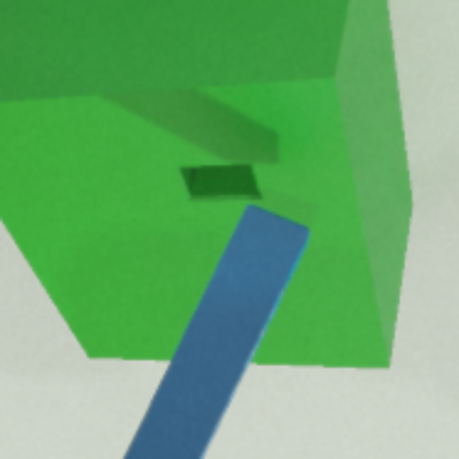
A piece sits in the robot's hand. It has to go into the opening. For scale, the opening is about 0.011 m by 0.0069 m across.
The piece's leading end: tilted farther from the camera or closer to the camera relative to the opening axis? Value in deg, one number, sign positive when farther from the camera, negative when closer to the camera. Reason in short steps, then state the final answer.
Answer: If it were straight, the piece would be seen about 53° from end-on
It's seen about 69° from end-on
Its back end leans 69 - 53 = 16° farther from the camera, so its leading end points closer to the camera
Answer: -16

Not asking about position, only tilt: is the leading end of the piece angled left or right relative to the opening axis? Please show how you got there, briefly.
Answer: Leading end at (279, 221)
30 mm back along its center line: (189, 406)
If it were straight, that would be at (241, 403)
The difference has a component of 50.0 px left
At about 7.37 px/mm, that's 50.0 / 7.37 = 6.8 mm
Its back end leans asin(6.8 / 30) = 13° that way, so its leading end points right
Answer: right

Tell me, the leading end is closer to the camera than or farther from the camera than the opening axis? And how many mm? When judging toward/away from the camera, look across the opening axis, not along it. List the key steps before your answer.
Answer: Leading end at (279, 221), opening at (218, 183)
Gap along the axis ≈ 7.4 mm
Pushed straight in, it lands at (287, 181)
Its miss has a component of 15.4 px closer to the camera
Scale that way ≈ 4.34 px/mm
Offset = 15.4 / 4.34 = 3.5 mm
Answer: closer, 3.5 mm

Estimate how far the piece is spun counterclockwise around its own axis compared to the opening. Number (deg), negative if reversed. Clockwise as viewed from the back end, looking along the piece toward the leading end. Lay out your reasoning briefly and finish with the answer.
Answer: Across its leading end, its midline runs from (252, 210) to (306, 232)
Matched to the opening, that would run from (253, 214) to (305, 228)
So it's rolled about 19° clockwise
Answer: -19

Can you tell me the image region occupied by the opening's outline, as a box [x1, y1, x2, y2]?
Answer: [177, 166, 258, 199]

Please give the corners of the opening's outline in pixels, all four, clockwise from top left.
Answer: (177, 169), (249, 166), (258, 197), (189, 199)

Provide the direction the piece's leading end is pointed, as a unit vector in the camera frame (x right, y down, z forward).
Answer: [0.44, -0.89, 0.12]

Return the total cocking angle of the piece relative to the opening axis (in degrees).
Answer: 20°
